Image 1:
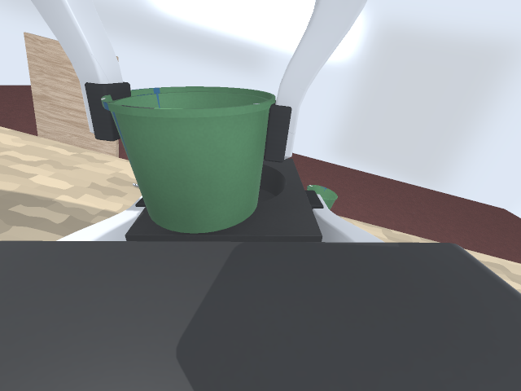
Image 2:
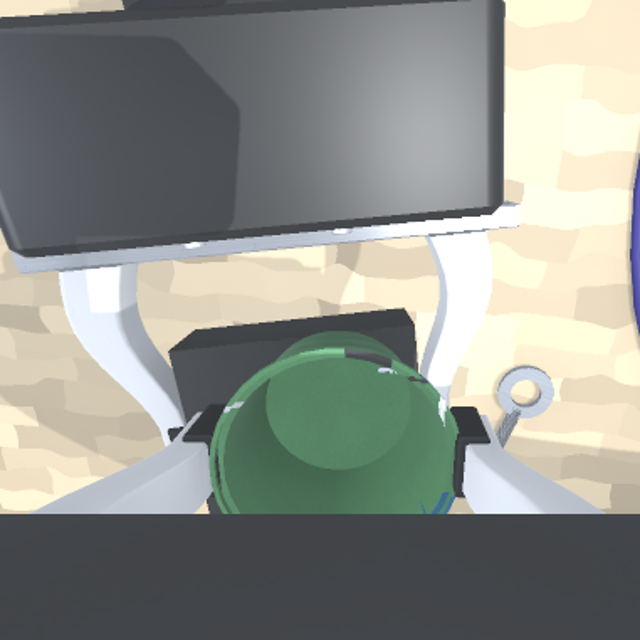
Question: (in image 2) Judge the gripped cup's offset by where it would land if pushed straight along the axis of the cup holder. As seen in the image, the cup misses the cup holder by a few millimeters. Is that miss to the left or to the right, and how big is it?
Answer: To the right, 5.6 mm
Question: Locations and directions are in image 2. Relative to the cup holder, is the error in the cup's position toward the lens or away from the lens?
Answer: Toward the lens
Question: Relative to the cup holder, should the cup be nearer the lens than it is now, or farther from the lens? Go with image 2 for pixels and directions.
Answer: Farther
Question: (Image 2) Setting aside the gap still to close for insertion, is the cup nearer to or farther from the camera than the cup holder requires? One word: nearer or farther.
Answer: nearer
